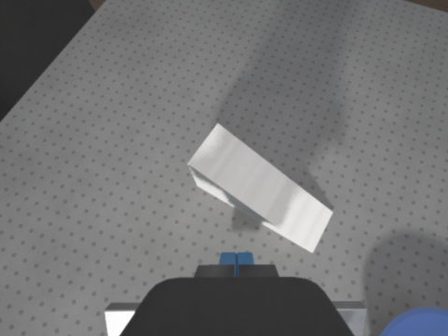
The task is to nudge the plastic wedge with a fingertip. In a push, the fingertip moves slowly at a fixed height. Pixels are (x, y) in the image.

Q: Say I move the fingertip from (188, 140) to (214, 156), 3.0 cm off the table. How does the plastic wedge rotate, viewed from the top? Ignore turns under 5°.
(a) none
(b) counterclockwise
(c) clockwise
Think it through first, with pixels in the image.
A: In the image, it goes mostly right.
The center of mass is at (248, 184). Projected to the push's height, it's at (249, 176).
The push's line passes through the center of mass.
Pushing right, through the center of mass, slides it with almost no turn.
Answer: a
